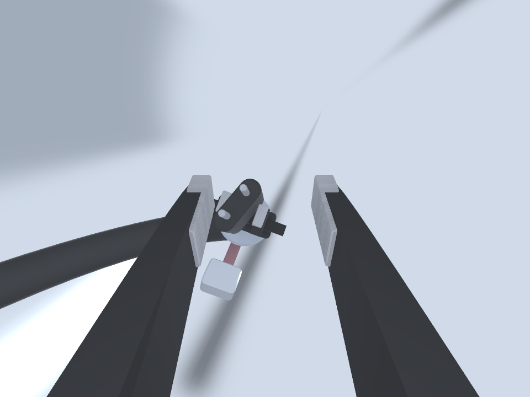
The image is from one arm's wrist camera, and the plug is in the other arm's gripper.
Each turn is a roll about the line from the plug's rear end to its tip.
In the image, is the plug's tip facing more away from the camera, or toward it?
toward
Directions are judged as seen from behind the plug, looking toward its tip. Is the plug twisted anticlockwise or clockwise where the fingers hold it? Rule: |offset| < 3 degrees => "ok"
anticlockwise
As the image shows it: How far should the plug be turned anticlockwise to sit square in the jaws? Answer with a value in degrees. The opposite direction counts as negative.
19.3
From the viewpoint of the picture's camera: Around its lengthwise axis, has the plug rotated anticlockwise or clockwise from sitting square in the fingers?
clockwise
